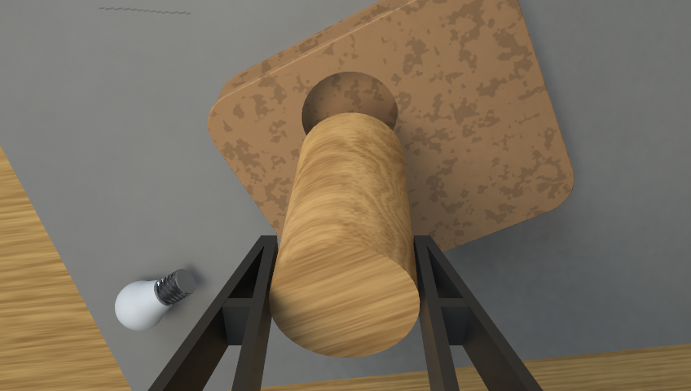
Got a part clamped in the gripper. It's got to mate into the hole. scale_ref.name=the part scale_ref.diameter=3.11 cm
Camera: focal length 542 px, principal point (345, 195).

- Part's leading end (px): (351, 160)
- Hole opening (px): (350, 118)
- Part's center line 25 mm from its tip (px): (349, 205)
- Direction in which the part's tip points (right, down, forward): [0.04, -0.54, 0.84]
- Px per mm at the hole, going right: 3.1
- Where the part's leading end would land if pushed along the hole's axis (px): (351, 135)

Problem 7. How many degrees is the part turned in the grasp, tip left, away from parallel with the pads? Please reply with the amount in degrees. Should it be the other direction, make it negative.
-2

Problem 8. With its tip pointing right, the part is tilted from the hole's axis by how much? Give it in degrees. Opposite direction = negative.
2

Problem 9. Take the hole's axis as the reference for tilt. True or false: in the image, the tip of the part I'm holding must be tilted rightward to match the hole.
False

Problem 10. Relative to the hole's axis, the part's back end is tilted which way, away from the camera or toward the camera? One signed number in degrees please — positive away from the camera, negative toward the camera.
1

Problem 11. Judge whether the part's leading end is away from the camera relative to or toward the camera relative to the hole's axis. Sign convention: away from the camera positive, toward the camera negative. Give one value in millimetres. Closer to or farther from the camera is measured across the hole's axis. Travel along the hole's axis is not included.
6.1

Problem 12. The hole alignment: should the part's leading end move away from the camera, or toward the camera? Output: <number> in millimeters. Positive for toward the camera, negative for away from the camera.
6.1
